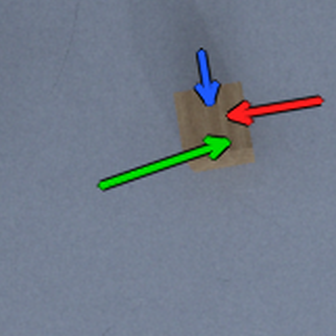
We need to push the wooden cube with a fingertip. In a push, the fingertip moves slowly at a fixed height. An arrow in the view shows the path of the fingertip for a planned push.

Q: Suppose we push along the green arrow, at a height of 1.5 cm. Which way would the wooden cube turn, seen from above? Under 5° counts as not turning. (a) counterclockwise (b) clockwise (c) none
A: a
